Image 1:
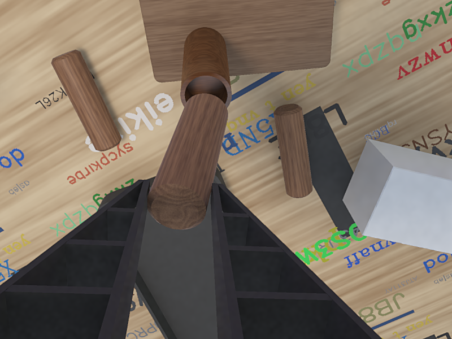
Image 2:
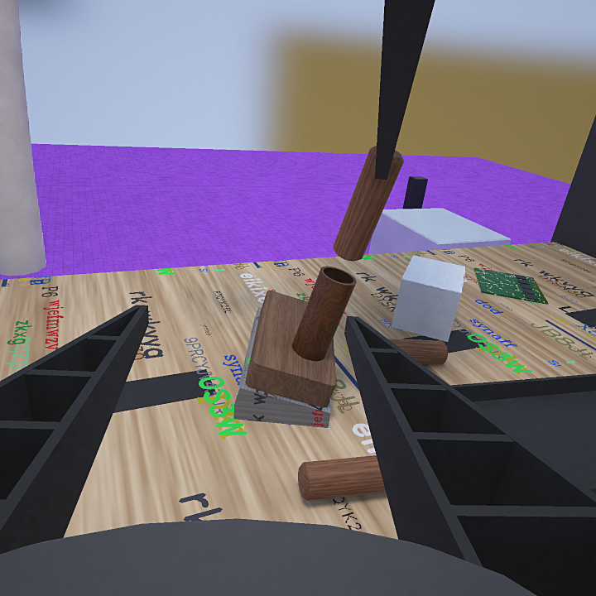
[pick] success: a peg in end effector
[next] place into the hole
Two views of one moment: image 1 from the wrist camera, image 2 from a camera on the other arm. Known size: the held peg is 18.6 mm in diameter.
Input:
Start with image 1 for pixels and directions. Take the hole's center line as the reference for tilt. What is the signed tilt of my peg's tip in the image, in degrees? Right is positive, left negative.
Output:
9.4°
